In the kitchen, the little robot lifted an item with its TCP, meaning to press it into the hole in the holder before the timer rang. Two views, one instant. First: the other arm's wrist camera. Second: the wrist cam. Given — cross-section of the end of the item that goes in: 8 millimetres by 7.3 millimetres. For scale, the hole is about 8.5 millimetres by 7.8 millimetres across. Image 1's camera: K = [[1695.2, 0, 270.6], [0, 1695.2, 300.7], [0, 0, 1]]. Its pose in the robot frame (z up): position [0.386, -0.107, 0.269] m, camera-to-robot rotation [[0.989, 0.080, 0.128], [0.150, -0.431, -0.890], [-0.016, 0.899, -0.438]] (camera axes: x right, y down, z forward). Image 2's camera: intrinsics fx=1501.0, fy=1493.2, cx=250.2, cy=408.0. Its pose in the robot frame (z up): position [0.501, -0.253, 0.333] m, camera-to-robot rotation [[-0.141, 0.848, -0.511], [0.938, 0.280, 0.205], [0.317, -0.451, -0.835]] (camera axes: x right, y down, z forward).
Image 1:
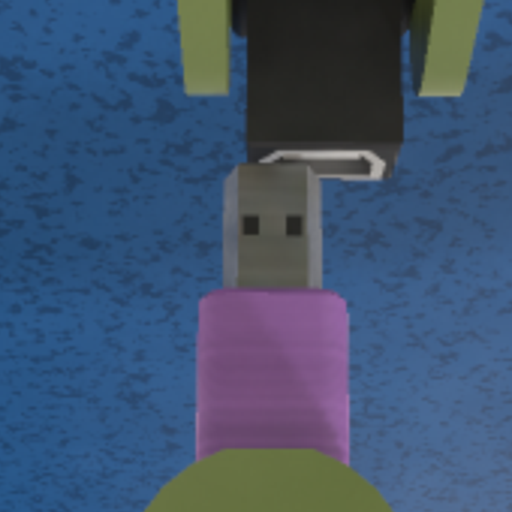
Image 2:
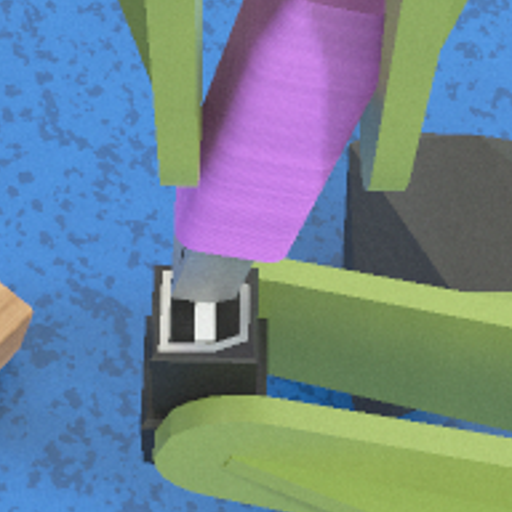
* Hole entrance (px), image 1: [321, 164]
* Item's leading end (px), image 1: [272, 182]
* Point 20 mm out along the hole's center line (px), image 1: [321, 404]
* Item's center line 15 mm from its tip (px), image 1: [272, 350]
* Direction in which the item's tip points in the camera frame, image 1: [0.00, -0.92, 0.39]
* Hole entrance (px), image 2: [204, 311]
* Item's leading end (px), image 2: [203, 273]
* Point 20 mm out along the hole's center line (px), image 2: [204, 206]
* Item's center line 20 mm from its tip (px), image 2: [251, 169]
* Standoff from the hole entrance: 1.5 mm
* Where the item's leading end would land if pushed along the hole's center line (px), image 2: [203, 280]
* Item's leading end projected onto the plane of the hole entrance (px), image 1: [272, 164]
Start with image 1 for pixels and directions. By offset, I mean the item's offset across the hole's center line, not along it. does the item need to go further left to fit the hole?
no
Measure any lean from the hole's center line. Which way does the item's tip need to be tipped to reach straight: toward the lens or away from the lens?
Toward the lens, by 14°.
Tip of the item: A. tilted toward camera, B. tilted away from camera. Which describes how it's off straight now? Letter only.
B
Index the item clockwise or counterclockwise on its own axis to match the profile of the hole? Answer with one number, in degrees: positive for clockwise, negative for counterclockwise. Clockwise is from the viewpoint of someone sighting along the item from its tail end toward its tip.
0
